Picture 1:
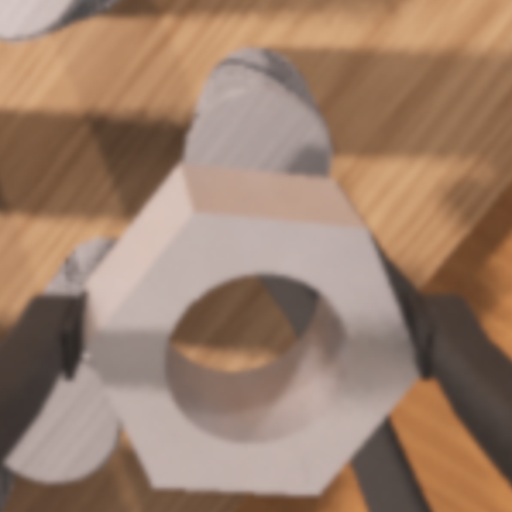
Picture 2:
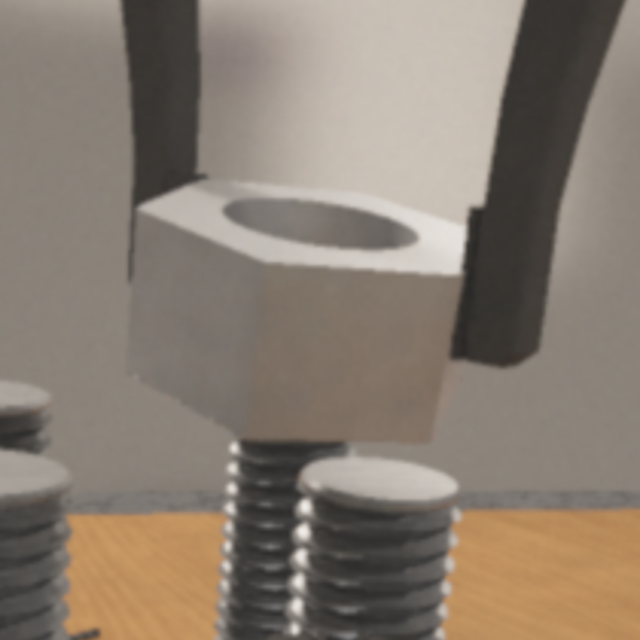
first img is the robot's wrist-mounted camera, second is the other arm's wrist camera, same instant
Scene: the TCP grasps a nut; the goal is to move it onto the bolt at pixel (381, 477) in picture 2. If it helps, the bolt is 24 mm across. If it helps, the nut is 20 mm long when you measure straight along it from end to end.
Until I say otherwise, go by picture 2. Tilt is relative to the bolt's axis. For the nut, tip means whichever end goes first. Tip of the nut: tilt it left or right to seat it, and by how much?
Right by 3°
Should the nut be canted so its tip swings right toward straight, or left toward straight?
Right
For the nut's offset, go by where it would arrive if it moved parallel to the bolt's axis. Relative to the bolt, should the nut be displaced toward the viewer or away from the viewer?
Away from the viewer
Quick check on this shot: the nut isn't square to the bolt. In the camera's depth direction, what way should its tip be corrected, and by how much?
Toward the camera, 10°
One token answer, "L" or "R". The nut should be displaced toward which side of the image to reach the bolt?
R
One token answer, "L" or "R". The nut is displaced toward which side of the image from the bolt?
L
